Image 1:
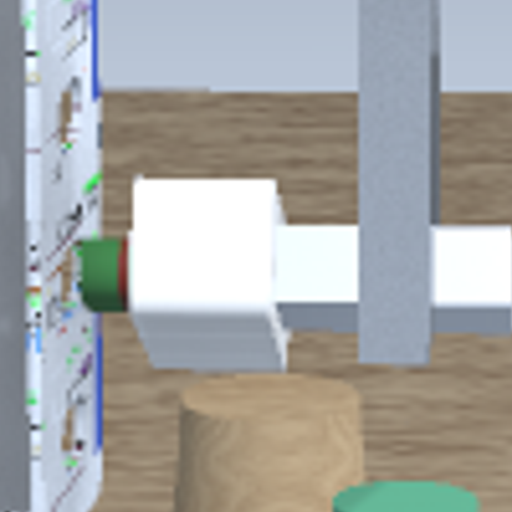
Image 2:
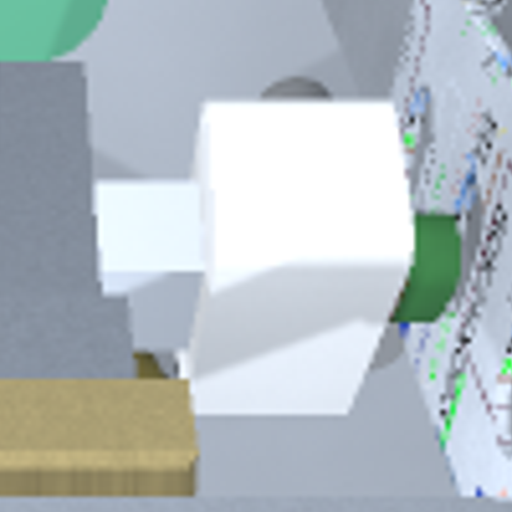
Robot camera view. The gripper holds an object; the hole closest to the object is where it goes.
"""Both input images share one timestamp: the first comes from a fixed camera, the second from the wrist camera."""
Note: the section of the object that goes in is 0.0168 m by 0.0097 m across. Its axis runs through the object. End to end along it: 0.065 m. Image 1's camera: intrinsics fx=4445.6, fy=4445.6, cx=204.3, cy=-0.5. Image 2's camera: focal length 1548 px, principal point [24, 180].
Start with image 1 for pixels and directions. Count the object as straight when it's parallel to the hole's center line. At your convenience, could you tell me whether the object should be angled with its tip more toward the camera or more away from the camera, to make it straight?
Away

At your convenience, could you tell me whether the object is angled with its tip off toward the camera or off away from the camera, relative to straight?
Toward

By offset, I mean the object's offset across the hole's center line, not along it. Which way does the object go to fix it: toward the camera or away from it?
Toward the camera, 3.1 mm.
